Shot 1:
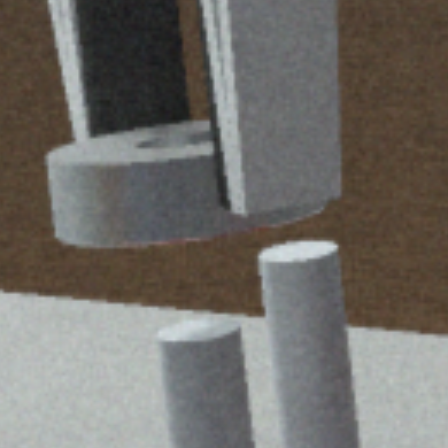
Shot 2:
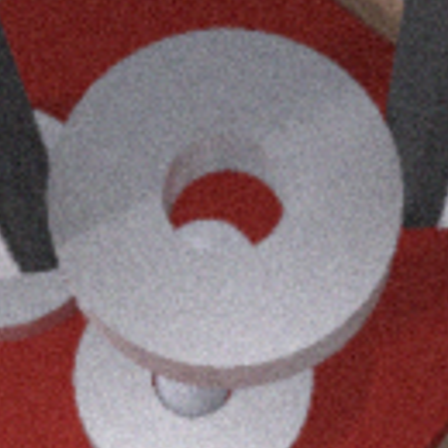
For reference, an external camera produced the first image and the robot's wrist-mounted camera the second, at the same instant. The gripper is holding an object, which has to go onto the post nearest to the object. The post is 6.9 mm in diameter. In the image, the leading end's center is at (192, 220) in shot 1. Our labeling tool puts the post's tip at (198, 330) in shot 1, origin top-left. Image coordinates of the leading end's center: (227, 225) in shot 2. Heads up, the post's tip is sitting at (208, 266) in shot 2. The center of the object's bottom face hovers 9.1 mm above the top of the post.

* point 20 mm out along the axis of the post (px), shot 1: (169, 87)
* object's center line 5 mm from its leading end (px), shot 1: (185, 159)
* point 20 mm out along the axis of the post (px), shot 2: (220, 179)
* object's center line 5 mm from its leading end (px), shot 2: (225, 201)
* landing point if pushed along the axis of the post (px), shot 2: (221, 262)
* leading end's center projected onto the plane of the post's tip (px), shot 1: (205, 331)
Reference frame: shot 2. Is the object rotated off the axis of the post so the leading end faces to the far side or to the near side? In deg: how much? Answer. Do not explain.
0.9° to the near side
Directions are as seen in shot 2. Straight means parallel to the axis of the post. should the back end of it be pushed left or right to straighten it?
right
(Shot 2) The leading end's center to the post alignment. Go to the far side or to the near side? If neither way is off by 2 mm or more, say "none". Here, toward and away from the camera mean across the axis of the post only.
none
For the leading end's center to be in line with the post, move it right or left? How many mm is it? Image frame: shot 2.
0.9 mm left
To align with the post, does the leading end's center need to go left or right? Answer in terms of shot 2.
left
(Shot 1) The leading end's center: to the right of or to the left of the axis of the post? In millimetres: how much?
0.6 mm right
